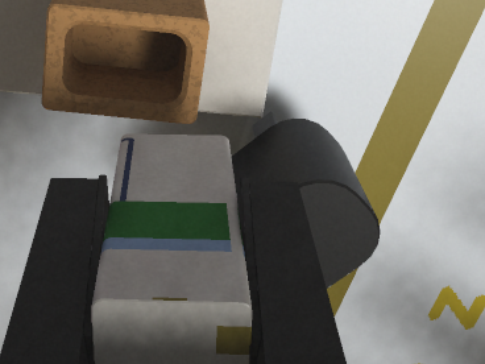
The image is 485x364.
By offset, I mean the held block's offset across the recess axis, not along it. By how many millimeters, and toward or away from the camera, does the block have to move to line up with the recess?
10.3 mm toward the camera.

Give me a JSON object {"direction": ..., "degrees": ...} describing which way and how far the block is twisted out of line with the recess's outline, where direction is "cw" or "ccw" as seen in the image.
{"direction": "ccw", "degrees": 6}

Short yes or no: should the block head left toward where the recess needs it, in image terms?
Yes

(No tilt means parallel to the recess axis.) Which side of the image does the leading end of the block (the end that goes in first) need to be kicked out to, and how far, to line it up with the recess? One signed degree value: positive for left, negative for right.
2°
